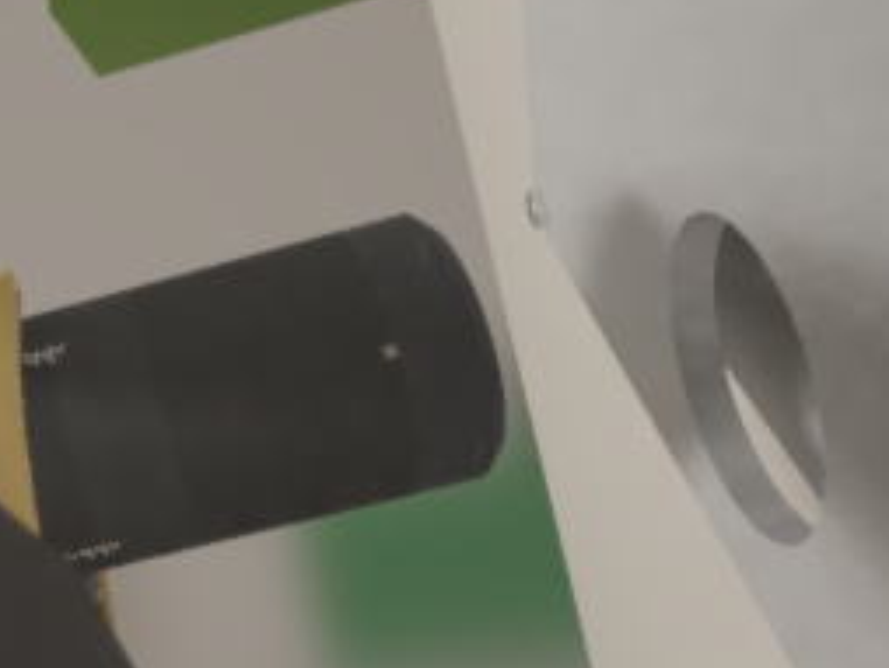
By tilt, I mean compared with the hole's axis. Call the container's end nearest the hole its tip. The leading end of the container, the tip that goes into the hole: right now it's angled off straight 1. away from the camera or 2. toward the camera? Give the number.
1
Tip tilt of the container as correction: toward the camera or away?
As correction, the tip should be tilted 9° toward the camera.
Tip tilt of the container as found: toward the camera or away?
As found, the tip is tilted 9° away from the camera.
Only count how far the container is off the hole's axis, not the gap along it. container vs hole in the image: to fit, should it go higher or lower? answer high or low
low
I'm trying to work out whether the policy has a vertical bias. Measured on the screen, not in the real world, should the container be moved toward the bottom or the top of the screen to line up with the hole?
Bottom
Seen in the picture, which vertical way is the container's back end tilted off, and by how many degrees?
Down, 4°
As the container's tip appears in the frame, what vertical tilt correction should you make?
Tip tilted down
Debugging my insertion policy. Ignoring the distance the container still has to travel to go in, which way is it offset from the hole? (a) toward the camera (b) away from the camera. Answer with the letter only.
b
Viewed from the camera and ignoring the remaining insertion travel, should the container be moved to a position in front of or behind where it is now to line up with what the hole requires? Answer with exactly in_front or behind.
in_front
